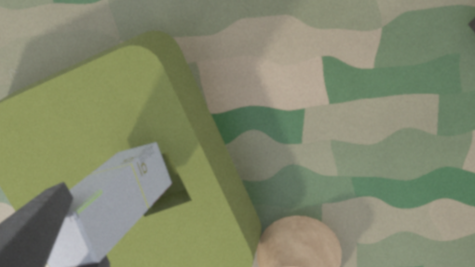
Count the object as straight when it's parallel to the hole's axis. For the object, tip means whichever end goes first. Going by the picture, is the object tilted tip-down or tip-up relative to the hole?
tip-down

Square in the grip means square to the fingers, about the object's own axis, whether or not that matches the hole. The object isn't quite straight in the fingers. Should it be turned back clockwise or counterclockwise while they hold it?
It should be turned back counterclockwise, 4.8 degrees.

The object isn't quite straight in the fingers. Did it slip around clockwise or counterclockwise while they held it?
It slipped around clockwise, 4.8 degrees.

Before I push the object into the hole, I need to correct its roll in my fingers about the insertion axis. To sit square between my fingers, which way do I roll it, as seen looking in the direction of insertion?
Counterclockwise

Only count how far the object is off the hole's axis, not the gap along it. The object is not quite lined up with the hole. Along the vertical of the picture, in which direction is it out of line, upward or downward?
Upward

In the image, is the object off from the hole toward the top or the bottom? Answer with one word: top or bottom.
top

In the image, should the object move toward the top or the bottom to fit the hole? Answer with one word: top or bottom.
bottom

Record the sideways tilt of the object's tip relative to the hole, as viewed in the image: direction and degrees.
Right, 5.3°

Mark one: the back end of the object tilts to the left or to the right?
left

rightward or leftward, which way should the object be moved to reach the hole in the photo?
rightward

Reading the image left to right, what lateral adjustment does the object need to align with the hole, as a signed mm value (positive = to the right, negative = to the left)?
+1.9 mm

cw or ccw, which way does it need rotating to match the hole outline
ccw
